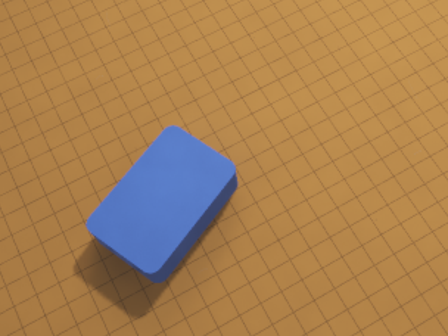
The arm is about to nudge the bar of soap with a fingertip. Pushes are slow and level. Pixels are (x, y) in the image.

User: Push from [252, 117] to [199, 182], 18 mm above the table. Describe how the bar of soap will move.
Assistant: It slides, and turns clockwise by about 10° (seen from above).
